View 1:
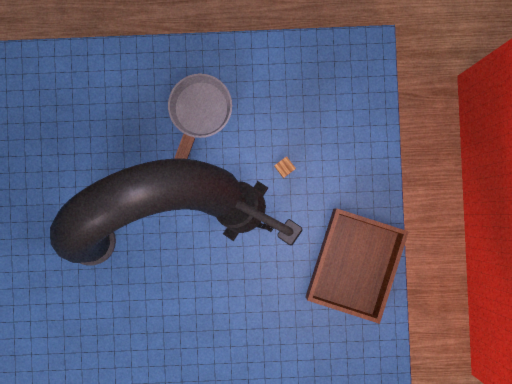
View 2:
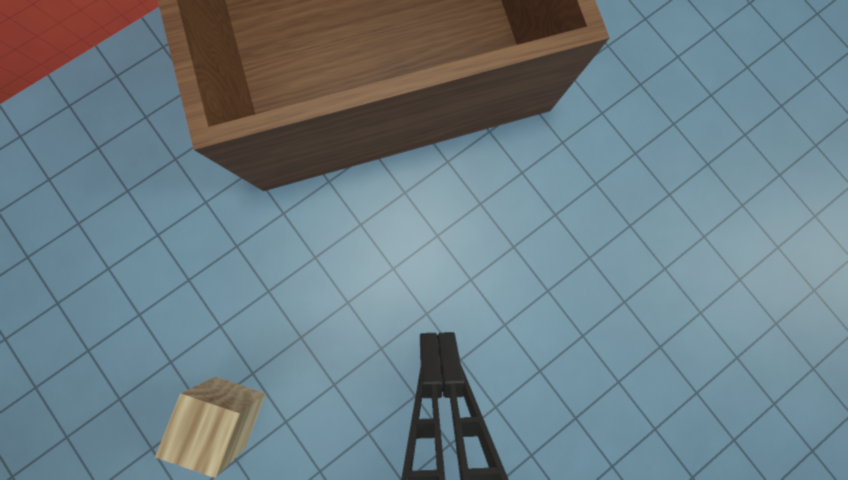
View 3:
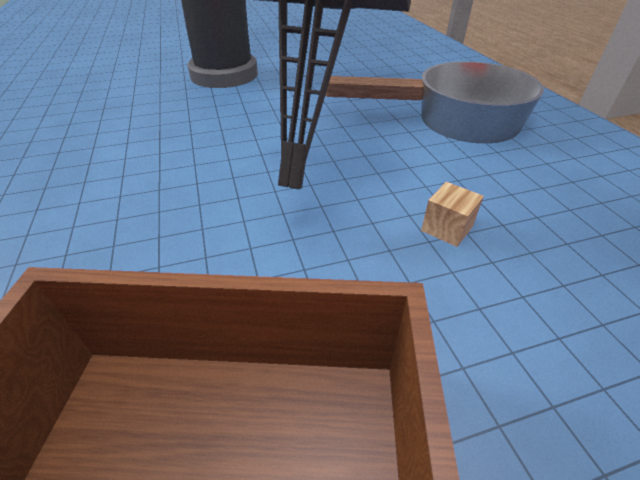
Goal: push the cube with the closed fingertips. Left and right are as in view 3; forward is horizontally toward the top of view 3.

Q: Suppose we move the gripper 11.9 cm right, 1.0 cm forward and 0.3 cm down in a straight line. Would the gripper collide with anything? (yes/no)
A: no
